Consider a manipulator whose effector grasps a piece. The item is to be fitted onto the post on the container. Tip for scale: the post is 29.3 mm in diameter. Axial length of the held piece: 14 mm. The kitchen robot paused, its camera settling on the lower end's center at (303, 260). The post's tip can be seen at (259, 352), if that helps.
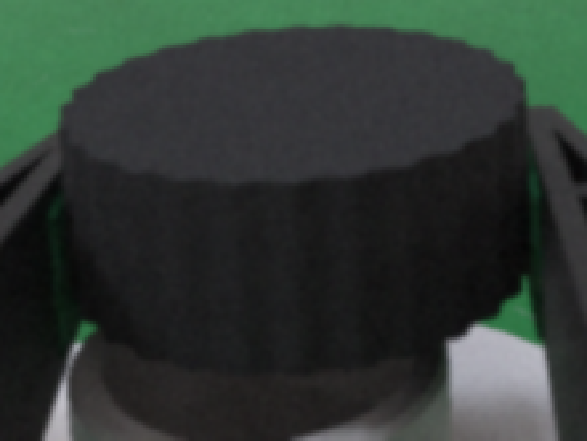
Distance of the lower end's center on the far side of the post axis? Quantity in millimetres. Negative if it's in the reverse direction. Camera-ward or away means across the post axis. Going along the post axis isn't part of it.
+4.4
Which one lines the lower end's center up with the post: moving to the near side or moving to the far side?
Near side
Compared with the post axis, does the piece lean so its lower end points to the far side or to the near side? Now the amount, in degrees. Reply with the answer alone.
Near side, 3 deg
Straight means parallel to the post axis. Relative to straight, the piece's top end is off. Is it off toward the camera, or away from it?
away
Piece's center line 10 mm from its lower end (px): (296, 140)
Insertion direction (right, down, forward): [0.03, 0.98, 0.20]
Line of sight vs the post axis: 60 deg
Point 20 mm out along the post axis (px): (246, 107)
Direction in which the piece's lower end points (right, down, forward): [0.05, 0.99, 0.15]
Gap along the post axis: 5.1 mm
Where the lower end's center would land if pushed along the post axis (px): (306, 319)
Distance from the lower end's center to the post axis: 5.8 mm
